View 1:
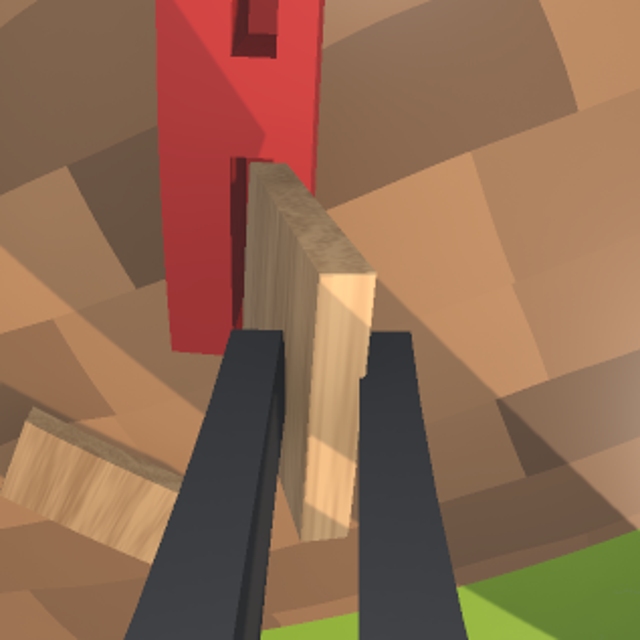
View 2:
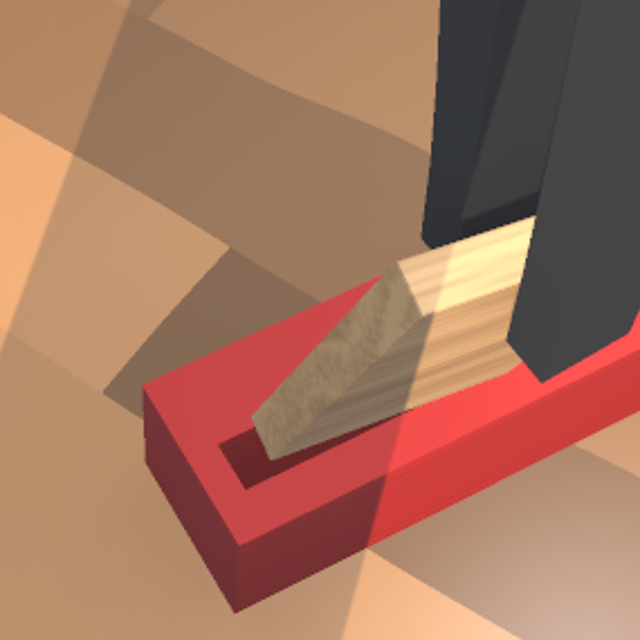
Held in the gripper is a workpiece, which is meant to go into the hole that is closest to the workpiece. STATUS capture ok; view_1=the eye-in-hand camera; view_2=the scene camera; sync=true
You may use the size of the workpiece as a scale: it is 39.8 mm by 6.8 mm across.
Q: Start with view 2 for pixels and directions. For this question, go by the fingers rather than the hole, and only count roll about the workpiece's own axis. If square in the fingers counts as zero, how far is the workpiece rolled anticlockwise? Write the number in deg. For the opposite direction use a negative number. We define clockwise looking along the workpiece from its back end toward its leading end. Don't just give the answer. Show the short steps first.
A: Across its leading end, its midline runs from (372, 373) to (391, 416)
Square in the fingers, that would run from (370, 374) to (393, 415)
So it's rolled about 5° clockwise
=> -5
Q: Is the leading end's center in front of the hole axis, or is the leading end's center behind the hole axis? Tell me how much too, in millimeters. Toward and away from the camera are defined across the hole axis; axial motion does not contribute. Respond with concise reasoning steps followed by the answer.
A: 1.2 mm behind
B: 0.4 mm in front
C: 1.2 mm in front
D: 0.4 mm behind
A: View 2: leading end at (381, 394), hole at (355, 407)
View 1: leading end at (262, 264), hole at (251, 254)
Let g be the gap along the axis, d the offset away from view 2's camera, and s the offset to the right in view 2
s ≈ 3.4 mm
In view 2 it looks 2.5 mm out along the axis: 0.5 g + 0.87 d - 0.01 s = 2.5
In view 1 it looks 1.3 mm out along the axis: 0.49 g - 0.39 d - 0.78 s = 1.3
Solving: g = 7.1 mm, d = -1.2 mm
=> C
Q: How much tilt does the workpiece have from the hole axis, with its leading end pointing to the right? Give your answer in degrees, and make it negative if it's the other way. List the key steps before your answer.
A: Leading end at (381, 394)
30 mm back along its center line: (467, 318)
If it were straight, that would be at (405, 276)
The difference has a component of 68.5 px to the right
At about 7.99 px/mm, that's 68.5 / 7.99 = 8.6 mm
Its back end leans asin(8.6 / 30) = 17° that way, so its leading end points to the left
=> -17
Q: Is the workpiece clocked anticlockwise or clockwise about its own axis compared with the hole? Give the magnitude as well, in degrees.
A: 3° clockwise
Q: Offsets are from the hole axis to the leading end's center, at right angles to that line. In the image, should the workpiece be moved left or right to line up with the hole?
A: Left
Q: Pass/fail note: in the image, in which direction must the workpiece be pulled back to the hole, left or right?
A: Left
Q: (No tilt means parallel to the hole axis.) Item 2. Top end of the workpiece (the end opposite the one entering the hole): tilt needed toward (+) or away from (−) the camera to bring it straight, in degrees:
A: -7°
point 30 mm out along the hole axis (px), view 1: (227, 341)
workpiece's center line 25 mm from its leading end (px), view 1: (287, 321)
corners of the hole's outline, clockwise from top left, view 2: (217, 444), (459, 329), (489, 372), (245, 490)
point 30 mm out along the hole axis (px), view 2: (375, 294)
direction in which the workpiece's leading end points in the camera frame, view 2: [-0.26, 0.31, 0.91]
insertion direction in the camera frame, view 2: [0.00, 0.49, 0.87]
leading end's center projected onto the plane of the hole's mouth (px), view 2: (377, 418)
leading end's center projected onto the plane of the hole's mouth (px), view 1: (266, 247)
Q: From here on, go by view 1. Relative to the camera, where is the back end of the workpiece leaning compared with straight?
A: Toward the camera
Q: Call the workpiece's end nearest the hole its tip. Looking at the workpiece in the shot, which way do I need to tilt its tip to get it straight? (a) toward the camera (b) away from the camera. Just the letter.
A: a
